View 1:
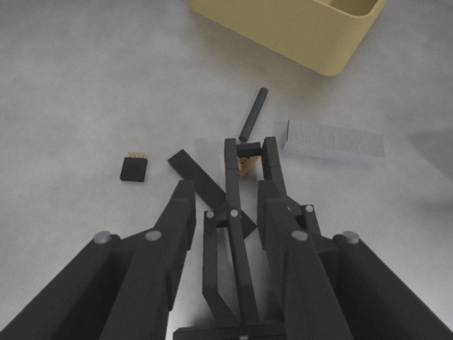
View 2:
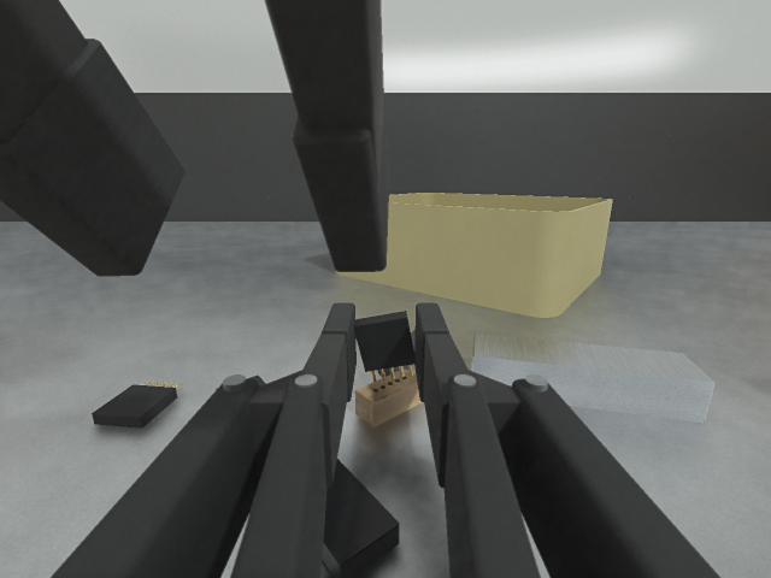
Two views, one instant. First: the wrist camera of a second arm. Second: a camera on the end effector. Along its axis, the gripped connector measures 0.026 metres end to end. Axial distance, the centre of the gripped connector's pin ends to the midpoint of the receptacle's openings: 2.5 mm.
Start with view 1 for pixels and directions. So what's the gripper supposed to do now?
Tilt the gripped connector's upper end 7° right and 13° to the far side, pivoting on its leading end. Turn it 41° counterclockwise, as seen from its upper end. Shift the gripped connector 1.2 mm left. Then push it straight in.
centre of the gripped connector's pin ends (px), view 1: [250, 156]
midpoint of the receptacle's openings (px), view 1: [248, 157]
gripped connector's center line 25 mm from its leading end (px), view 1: [248, 146]
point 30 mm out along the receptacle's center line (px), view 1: [252, 138]
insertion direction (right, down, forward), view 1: [-0.04, 0.42, 0.91]
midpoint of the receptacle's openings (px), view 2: [390, 383]
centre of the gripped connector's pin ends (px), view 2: [393, 377]
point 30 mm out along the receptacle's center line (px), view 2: [390, 307]
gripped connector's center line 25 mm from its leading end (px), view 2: [380, 320]
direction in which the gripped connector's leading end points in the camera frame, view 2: [0.19, 0.88, 0.44]
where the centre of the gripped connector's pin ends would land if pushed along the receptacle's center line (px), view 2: [393, 383]
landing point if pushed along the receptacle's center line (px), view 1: [249, 157]
